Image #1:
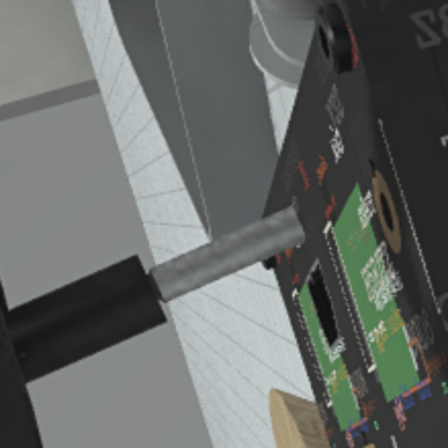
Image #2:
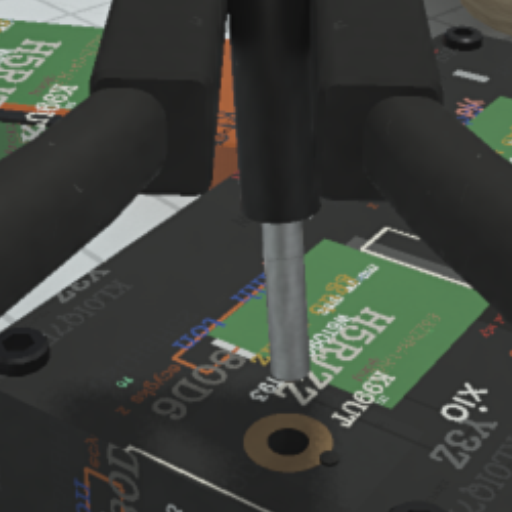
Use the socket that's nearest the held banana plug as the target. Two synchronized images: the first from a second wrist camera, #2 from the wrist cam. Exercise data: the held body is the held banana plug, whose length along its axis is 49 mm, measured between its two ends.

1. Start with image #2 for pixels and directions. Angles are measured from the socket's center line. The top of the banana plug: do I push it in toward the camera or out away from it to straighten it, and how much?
In toward the camera, 6.4 degrees

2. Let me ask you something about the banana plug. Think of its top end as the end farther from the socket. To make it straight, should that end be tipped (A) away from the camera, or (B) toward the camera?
B

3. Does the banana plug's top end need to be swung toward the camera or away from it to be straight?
The top end needs to be swung toward the camera.

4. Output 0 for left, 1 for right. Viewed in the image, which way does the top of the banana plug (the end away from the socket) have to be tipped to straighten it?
1

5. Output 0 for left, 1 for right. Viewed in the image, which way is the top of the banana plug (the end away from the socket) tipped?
0

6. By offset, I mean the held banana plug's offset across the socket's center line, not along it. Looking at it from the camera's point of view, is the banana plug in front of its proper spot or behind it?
front

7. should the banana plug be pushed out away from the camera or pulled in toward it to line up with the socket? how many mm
pushed out away from the camera, 2 mm

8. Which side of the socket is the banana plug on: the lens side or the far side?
the lens side
